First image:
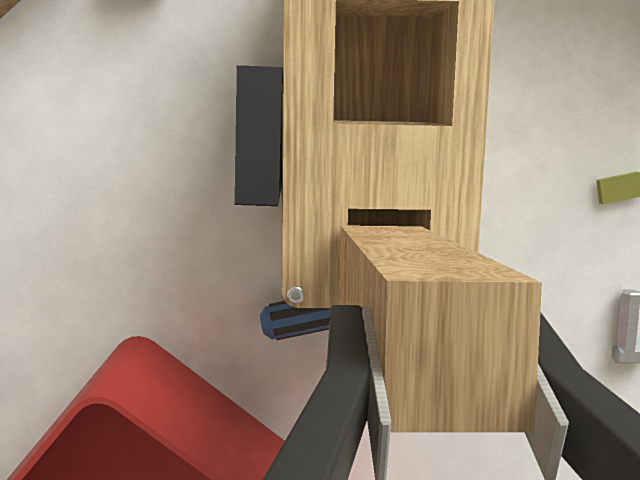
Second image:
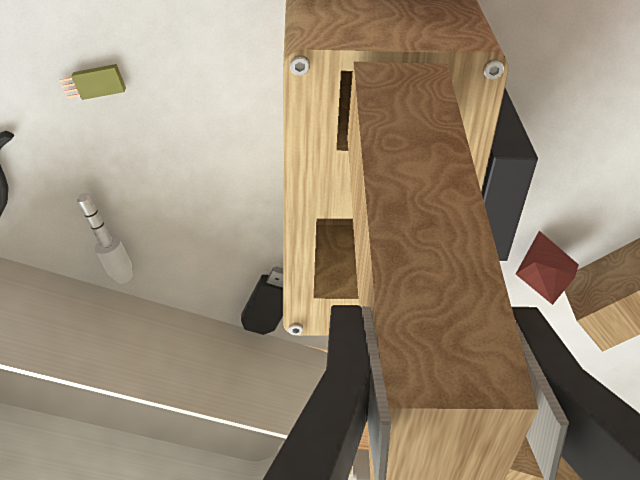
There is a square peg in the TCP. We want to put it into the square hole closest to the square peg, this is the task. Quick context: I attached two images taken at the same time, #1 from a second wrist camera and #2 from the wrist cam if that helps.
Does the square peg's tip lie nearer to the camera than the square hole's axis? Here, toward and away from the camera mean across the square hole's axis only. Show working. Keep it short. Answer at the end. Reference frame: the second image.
The second image: tip at [395, 102], square hole at [383, 113]
The first image: tip at [380, 266], square hole at [388, 250]
Let g be the gap along the axis, d the offset away from the second image's camera, and s the offset to the right in the second image
s ≈ 4.6 mm
In the second image it looks -2.7 mm out along the axis: 0.51 g + 0.86 d - 0.02 s = -2.7
In the first image it looks 3.6 mm out along the axis: 0.24 g - 0.92 d - 0.3 s = 3.6
Solving: g = 2.8 mm, d = -4.7 mm
Answer: Yes

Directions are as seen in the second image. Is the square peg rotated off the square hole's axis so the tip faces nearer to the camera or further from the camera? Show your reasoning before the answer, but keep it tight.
If it were straight, the square peg would be seen about 30° from end-on
It's seen about 35° from end-on
Its back end leans 35 - 30 = 5° further from the camera, so its tip points nearer to the camera
Answer: Nearer

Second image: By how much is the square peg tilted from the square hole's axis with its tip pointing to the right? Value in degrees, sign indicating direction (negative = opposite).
2

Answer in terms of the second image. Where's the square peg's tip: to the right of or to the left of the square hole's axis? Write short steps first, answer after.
Tip at [395, 102], square hole at [383, 113]
Gap along the axis ≈ 2.7 mm
Pushed straight in, it lands at [394, 98]
Its miss has a component of 13.5 px to the right
Scale that way ≈ 2.95 px/mm
Offset = 13.5 / 2.95 = 4.6 mm
Answer: Right

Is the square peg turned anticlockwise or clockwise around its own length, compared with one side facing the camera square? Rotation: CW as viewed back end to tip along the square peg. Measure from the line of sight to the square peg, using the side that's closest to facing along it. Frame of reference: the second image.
Clockwise

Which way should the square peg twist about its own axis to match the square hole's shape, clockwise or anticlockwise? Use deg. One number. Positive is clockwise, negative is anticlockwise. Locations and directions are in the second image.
0

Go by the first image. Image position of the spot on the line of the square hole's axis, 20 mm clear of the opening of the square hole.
[395, 261]

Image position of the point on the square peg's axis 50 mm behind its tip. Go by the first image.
[400, 289]

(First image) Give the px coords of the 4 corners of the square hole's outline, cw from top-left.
[348, 208], [431, 209], [427, 290], [345, 289]

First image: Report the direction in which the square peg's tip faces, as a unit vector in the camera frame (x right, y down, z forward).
[-0.04, -0.11, 0.99]

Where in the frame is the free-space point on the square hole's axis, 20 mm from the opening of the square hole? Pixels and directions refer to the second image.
[389, 144]

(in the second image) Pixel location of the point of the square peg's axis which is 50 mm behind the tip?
[410, 202]

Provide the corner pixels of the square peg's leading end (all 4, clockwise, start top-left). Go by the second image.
[353, 61], [447, 63], [433, 139], [347, 137]

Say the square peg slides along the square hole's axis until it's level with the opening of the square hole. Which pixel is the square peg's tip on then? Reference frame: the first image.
[379, 264]

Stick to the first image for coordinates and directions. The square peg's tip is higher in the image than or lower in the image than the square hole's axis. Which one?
Lower
